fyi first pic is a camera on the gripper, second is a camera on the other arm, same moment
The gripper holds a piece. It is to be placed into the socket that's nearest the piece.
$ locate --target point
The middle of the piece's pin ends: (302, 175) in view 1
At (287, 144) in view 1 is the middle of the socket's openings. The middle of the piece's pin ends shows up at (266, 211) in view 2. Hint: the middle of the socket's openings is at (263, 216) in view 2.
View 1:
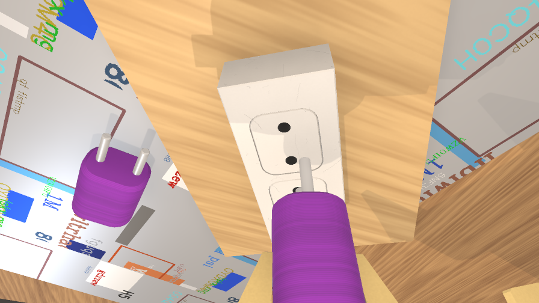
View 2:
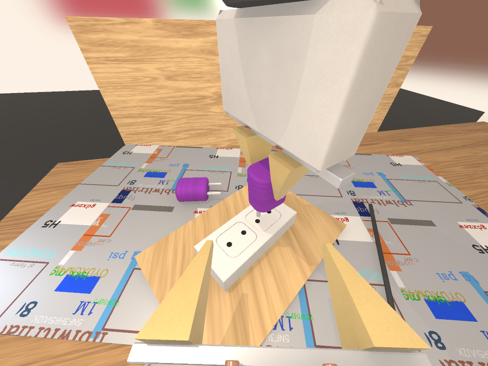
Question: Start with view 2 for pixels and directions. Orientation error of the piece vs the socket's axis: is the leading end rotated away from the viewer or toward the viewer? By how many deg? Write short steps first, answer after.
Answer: If it were straight, the piece would be seen about 41° from end-on
It's seen about 36° from end-on
Its back end leans 41 - 36 = 5° toward the viewer, so its leading end points away from the viewer
Answer: 5° away

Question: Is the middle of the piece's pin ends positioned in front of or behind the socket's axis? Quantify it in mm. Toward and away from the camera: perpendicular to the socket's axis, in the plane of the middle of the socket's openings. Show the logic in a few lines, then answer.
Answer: View 2: leading end at (266, 211), socket at (263, 216)
View 1: leading end at (302, 175), socket at (287, 144)
Let g be the gap along the axis, d the offset away from view 2's camera, and s the offset to the right in view 2
s ≈ 2.1 mm
In view 2 it looks 5.5 mm out along the axis: 0.64 g + 0.77 d - 0.01 s = 5.5
In view 1 it looks 12.4 mm out along the axis: 0.65 g - 0.55 d - 0.52 s = 12.4
Solving: g = 15.7 mm, d = -5.9 mm
Answer: 5.9 mm in front

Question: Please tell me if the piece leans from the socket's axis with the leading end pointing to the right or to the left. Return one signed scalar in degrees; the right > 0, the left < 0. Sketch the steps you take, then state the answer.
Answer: Leading end at (266, 211)
50 mm back along its center line: (268, 174)
If it were straight, that would be at (271, 171)
The difference has a component of 2.8 px to the left
At about 1.23 px/mm, that's 2.8 / 1.23 = 2.3 mm
Its back end leans asin(2.3 / 50) = 3° that way, so its leading end points to the right
Answer: 3

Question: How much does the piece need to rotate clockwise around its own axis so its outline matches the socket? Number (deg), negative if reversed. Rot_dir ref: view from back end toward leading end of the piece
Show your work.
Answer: Across its leading end, its midline runs from (256, 216) to (275, 205)
Matched to the socket, that would run from (258, 218) to (273, 204)
So it's rolled about 12° clockwise
Answer: -12

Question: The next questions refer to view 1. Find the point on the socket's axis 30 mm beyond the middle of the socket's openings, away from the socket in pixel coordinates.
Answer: (288, 198)

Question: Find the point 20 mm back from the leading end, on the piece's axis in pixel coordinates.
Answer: (306, 219)

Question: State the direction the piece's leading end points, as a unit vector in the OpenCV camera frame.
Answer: [-0.01, -0.74, 0.68]

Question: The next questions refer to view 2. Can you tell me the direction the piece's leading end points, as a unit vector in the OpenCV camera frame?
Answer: [0.05, 0.69, 0.72]

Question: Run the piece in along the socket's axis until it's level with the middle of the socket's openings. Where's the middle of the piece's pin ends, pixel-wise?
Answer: (264, 220)

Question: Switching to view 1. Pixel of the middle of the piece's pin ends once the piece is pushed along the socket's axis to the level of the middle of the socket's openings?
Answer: (300, 149)
